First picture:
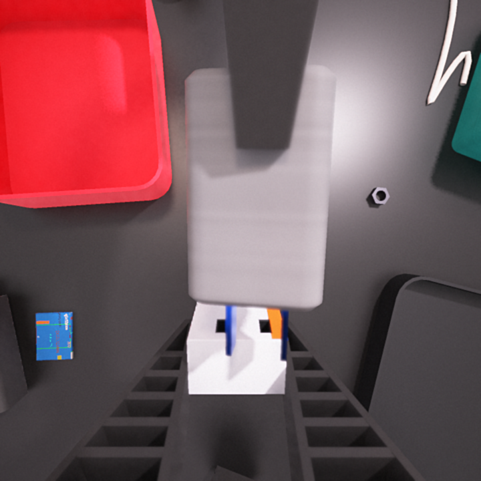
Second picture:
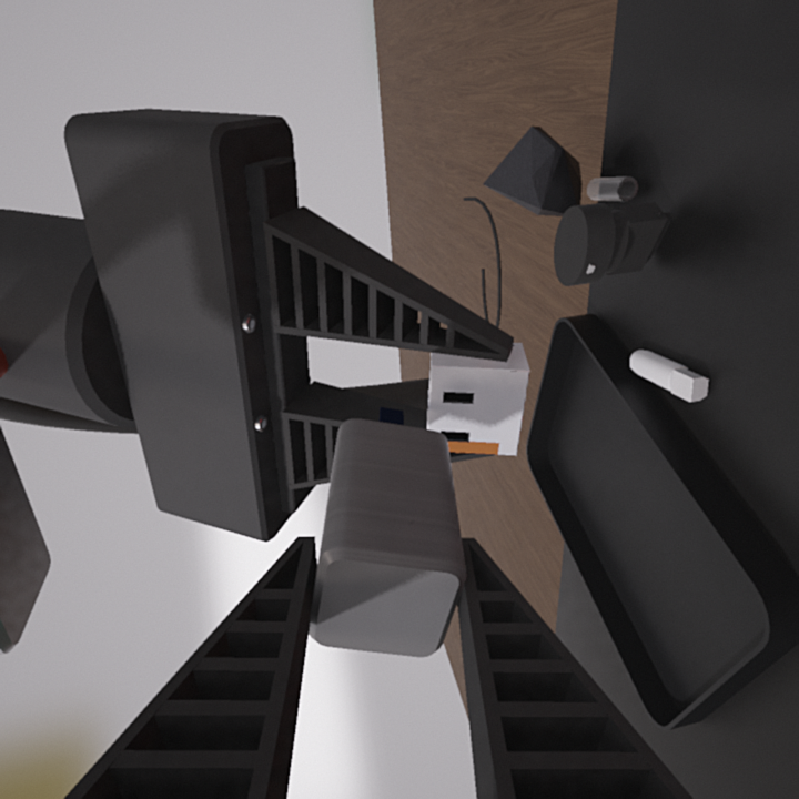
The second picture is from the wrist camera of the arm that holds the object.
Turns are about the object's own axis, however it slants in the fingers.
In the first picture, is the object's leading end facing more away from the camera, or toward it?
away
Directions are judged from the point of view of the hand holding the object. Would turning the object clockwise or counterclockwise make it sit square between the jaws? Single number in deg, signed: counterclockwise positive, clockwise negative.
9
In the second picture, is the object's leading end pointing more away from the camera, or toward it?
away
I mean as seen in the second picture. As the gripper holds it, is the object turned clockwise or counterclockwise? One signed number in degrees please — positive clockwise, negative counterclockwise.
9
